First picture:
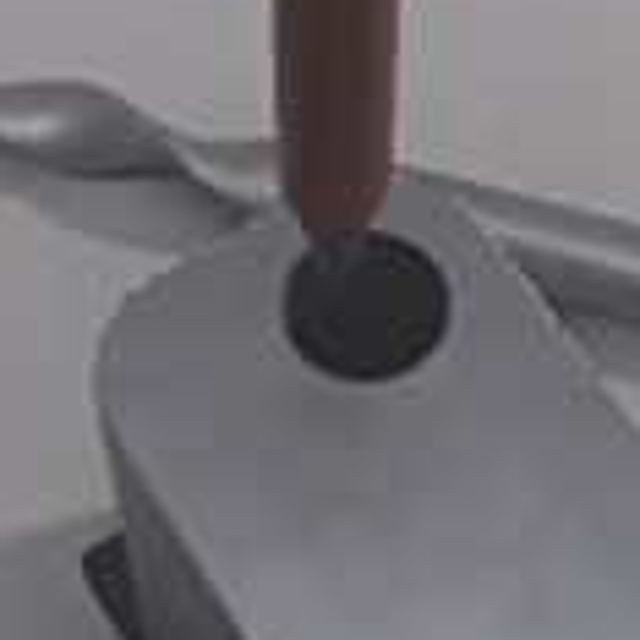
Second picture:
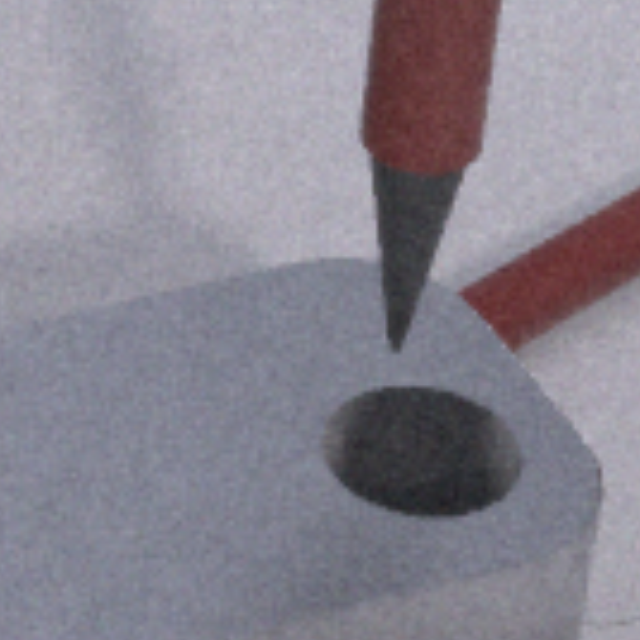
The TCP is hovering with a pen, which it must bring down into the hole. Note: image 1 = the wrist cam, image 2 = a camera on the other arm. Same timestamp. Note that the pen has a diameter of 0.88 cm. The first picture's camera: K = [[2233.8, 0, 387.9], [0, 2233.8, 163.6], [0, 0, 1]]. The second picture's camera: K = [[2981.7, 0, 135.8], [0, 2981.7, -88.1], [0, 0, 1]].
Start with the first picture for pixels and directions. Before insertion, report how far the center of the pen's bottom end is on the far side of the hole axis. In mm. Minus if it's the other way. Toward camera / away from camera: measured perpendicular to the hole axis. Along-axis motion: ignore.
-2.9
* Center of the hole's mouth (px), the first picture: [365, 304]
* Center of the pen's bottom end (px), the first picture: [334, 296]
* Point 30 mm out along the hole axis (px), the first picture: [370, 117]
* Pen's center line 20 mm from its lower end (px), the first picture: [334, 170]
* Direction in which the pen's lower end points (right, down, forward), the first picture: [-0.02, 0.52, 0.85]
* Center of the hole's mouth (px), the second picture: [421, 450]
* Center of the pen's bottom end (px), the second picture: [395, 348]
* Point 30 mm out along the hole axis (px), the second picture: [465, 114]
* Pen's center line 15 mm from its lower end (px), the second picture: [415, 182]
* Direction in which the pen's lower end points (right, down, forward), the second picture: [-0.05, 0.87, 0.50]
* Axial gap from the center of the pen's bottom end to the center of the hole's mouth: 6.9 mm
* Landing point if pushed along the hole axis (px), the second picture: [386, 421]
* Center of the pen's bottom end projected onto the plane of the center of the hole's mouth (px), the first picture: [334, 334]
